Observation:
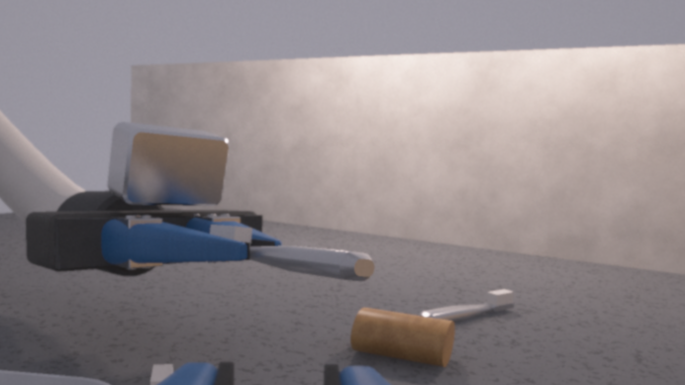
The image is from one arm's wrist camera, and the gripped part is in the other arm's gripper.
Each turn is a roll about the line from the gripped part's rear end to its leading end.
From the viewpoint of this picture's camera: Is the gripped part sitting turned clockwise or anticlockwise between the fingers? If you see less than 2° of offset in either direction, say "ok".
clockwise
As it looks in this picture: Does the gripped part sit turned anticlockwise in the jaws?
no
